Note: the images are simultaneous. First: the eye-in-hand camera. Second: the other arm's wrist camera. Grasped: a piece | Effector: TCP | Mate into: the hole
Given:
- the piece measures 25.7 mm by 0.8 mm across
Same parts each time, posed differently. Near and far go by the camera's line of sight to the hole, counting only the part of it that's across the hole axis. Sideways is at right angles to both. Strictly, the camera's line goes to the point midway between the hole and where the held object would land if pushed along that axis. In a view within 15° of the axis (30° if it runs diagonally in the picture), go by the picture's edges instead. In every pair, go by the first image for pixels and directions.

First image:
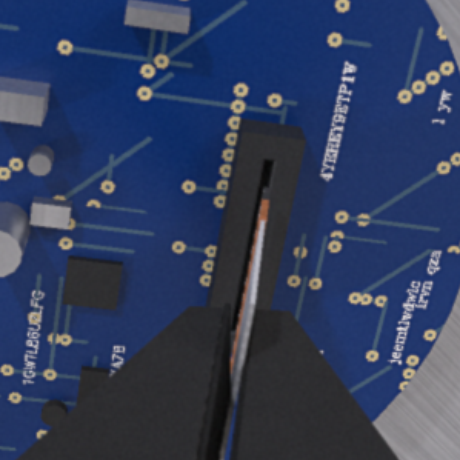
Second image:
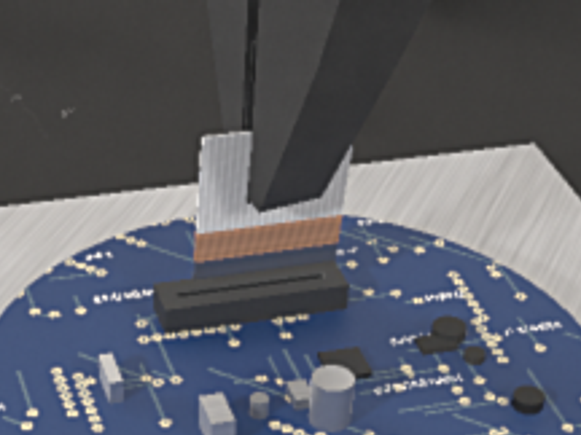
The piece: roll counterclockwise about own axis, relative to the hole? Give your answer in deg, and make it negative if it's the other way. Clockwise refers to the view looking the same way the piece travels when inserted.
0

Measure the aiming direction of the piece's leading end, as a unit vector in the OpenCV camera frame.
[0.09, -0.32, 0.94]

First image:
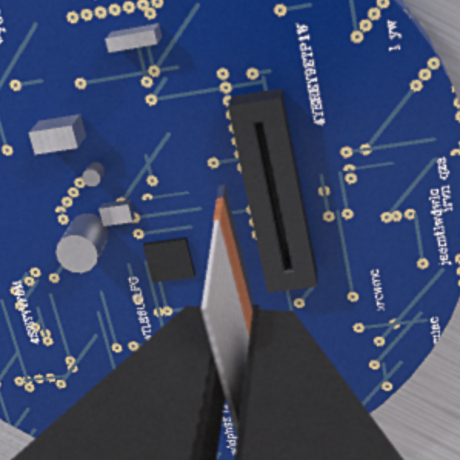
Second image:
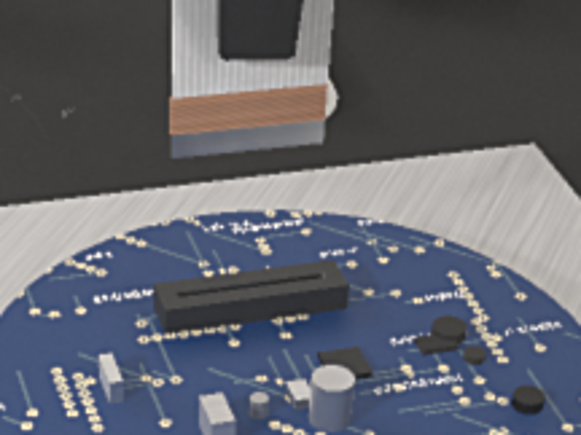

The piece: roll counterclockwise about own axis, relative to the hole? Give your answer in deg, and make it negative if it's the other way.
1

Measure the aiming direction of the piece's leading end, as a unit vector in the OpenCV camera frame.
[0.06, -0.35, 0.93]

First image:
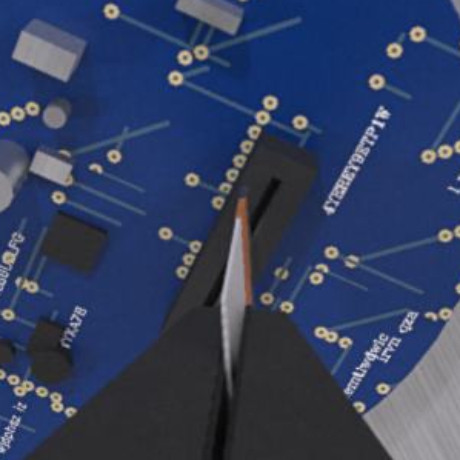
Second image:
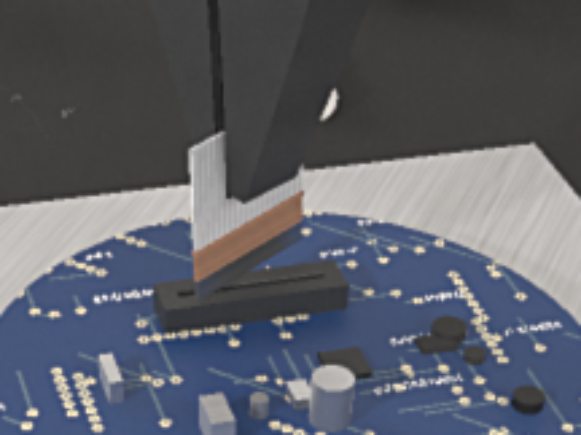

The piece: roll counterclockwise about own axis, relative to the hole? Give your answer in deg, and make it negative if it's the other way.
28

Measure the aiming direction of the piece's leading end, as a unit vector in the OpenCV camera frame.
[0.09, -0.32, 0.94]

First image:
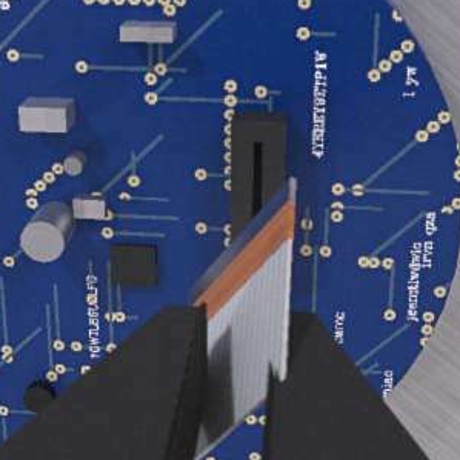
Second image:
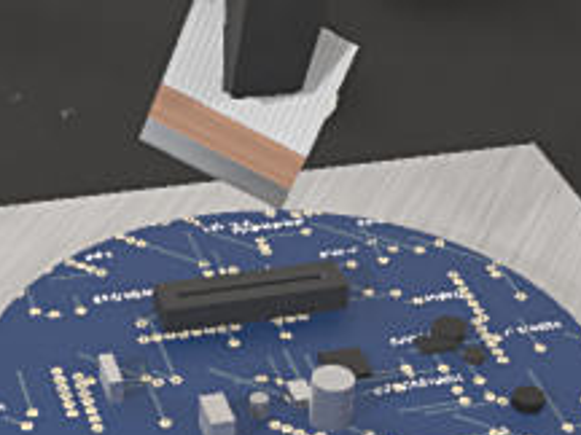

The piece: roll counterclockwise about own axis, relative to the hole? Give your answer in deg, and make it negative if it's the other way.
-32

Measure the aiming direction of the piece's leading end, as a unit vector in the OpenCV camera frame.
[0.09, -0.64, 0.77]

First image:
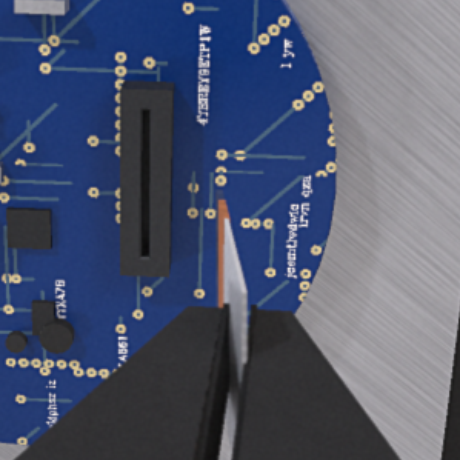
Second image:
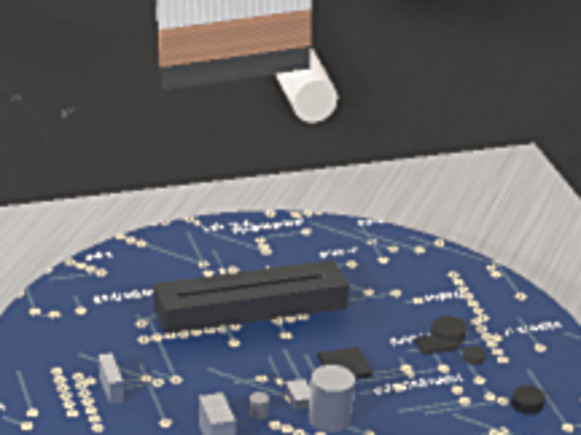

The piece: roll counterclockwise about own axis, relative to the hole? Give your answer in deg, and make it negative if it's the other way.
2

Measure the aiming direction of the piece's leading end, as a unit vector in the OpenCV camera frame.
[-0.09, -0.28, 0.96]

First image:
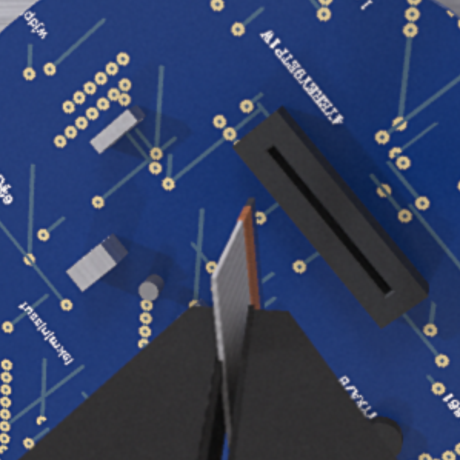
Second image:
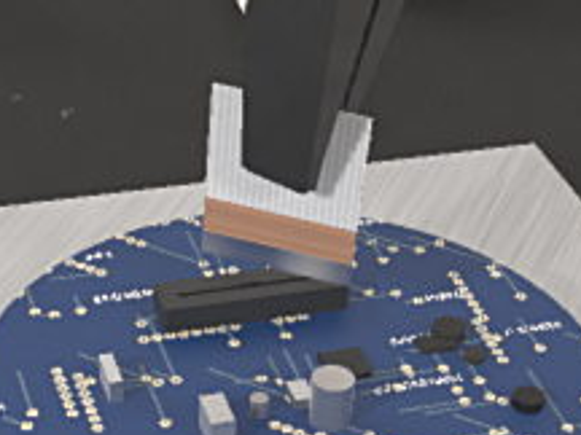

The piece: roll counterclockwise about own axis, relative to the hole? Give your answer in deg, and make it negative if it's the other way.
-35

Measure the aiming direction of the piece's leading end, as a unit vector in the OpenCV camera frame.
[0.16, -0.19, 0.97]
